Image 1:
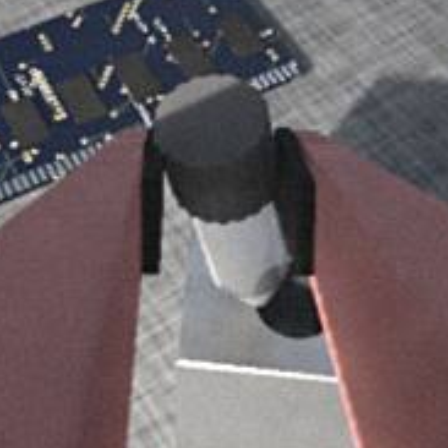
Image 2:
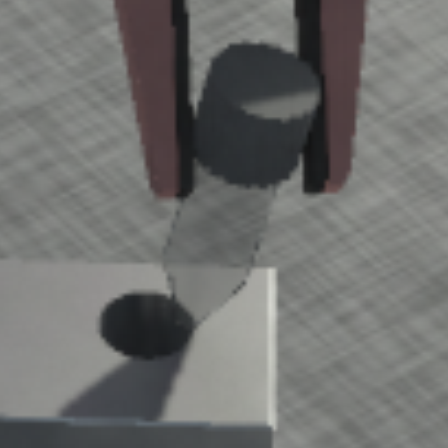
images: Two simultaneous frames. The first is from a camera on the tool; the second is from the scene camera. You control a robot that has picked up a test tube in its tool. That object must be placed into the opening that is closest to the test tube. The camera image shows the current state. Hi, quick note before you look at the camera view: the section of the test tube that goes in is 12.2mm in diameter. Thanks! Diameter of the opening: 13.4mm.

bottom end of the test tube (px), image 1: (259, 297)
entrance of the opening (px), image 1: (296, 299)
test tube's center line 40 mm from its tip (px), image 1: (217, 146)
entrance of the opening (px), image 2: (146, 325)
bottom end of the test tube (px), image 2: (188, 321)
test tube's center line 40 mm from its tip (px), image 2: (255, 111)
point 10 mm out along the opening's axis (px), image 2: (148, 273)
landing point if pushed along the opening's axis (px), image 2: (188, 323)
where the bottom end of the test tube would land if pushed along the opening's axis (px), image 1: (259, 299)
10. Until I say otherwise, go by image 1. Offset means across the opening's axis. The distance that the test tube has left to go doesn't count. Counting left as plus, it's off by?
5.8 mm
